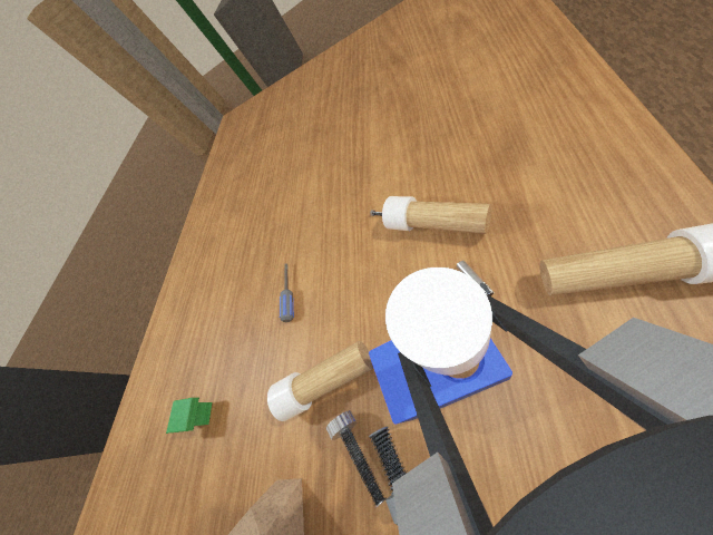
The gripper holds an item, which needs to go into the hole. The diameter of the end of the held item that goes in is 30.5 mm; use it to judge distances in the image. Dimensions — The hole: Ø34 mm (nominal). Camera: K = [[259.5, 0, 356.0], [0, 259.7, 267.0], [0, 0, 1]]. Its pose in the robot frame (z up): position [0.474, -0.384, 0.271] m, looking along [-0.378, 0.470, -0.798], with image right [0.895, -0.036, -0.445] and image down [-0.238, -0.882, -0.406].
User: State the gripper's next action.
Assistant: Tilt the item's tail end 3° left, pivoting on its tip. Move the item 0.0014 m up in the image. Then slide it straight in.
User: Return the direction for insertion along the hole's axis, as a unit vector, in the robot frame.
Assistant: [0.00, 0.00, -1.00]
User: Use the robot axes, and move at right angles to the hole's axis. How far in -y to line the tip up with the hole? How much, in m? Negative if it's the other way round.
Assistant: -0.0014
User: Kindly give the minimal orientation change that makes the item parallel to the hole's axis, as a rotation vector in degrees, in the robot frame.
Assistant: [1, -3, 0]
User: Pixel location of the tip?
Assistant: (457, 356)
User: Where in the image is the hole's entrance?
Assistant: (457, 356)
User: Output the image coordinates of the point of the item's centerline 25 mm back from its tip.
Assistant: (454, 350)
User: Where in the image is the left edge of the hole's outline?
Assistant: (435, 357)
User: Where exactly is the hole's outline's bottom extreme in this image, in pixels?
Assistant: (461, 380)
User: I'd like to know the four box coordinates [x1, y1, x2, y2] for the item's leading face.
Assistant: [436, 335, 479, 378]
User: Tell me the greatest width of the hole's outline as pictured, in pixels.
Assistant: 48 px
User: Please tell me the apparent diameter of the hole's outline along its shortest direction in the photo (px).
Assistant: 43 px
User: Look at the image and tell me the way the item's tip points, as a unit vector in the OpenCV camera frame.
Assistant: [0.39, 0.43, 0.81]
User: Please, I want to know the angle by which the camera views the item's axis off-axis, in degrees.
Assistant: 9°
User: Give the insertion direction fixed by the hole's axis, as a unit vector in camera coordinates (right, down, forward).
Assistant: [0.45, 0.41, 0.80]
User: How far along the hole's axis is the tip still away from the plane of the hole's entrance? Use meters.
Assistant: Hard to tell when looking along the axis: roughly 0.0030 to 0.0270 m. A side view would settle it.
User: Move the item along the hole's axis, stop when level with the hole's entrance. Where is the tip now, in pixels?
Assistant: (459, 358)
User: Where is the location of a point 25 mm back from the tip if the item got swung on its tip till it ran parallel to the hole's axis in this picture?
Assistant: (451, 351)
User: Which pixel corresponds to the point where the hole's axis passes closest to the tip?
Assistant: (455, 354)
